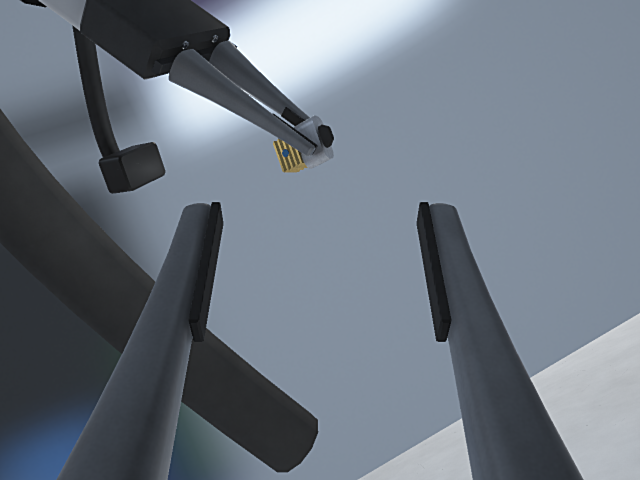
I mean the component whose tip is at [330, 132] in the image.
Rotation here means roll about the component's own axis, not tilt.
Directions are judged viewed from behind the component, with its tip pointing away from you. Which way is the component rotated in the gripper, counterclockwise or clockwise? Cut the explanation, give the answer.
counterclockwise

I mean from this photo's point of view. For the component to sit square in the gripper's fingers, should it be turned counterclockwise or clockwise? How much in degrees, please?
19 deg counterclockwise

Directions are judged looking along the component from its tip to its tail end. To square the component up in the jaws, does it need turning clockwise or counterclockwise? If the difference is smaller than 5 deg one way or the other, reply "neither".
counterclockwise

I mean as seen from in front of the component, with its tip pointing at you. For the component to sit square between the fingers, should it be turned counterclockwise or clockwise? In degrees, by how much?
19 deg counterclockwise
